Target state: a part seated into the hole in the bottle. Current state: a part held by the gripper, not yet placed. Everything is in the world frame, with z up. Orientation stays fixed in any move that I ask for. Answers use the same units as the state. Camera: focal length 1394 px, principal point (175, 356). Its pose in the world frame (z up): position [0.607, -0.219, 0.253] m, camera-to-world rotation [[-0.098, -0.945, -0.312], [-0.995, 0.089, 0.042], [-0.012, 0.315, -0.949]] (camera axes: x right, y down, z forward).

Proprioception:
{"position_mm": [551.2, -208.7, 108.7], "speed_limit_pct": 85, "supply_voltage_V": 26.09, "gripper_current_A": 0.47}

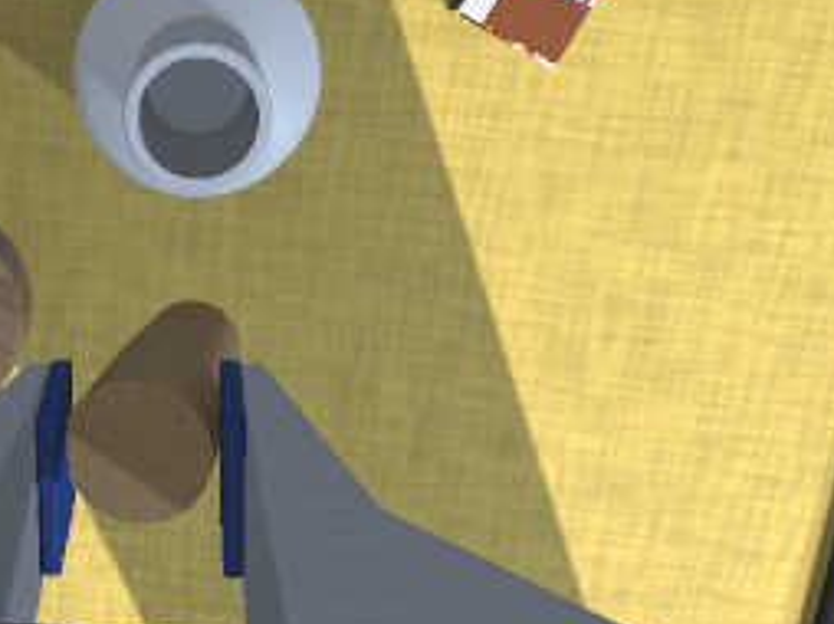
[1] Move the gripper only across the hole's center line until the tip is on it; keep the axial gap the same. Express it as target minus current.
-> [28.3, -3.3, 0.0]
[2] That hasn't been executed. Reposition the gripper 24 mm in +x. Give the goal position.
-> [575.2, -208.7, 108.7]
